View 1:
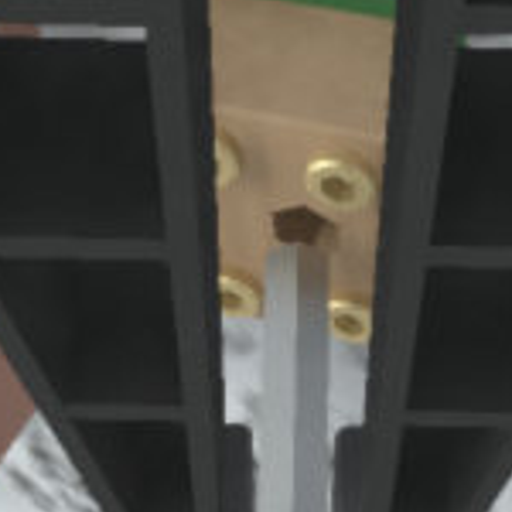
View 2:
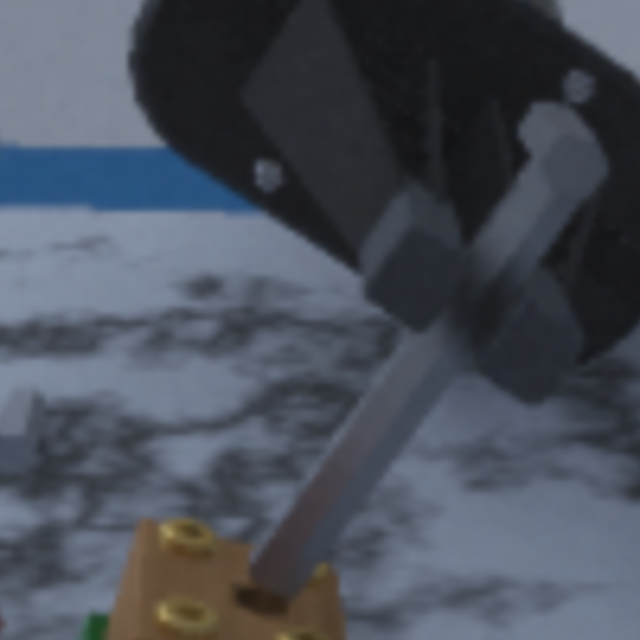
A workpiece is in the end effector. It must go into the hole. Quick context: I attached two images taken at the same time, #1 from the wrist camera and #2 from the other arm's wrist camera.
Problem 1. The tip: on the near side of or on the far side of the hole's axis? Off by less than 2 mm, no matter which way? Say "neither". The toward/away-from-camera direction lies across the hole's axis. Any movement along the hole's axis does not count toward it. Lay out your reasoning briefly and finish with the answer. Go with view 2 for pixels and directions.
View 2: tip at (269, 582), hole at (262, 601)
View 1: tip at (297, 261), hole at (306, 231)
Let g be the gap along the axis, d the offset away from view 2's camera, and s the offset to the right in view 2
s ≈ 0.1 mm
In view 2 it looks 2.2 mm out along the axis: 0.91 g + 0.42 d = 2.2
In view 1 it looks 3.0 mm out along the axis: 0.8 g - 0.6 d - 0.08 s = 3.0
Solving: g = 2.9 mm, d = -1.1 mm
So: neither
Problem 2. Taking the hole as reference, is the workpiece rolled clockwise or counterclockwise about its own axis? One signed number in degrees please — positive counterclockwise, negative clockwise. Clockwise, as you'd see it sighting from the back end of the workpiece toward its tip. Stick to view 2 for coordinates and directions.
-5
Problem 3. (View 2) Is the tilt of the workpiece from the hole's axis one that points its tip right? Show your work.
Tip at (269, 582)
50 mm back along its center line: (535, 209)
If it were straight, that would be at (410, 151)
The difference has a component of 137.5 px right
At about 9.75 px/mm, that's 137.5 / 9.75 = 14.1 mm
Its back end leans asin(14.1 / 50) = 16° that way, so its tip points left
So: no
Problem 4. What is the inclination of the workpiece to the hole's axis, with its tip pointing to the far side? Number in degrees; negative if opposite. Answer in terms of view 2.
-3
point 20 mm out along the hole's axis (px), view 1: (242, 393)
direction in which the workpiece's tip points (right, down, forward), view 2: [-0.56, 0.80, 0.22]
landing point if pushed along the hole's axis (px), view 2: (261, 605)
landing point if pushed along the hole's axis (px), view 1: (306, 238)
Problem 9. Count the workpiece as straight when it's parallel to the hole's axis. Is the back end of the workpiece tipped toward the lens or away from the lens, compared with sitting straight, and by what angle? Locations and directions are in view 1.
Toward the lens, 5°
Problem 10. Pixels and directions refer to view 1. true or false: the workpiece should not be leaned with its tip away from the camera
true
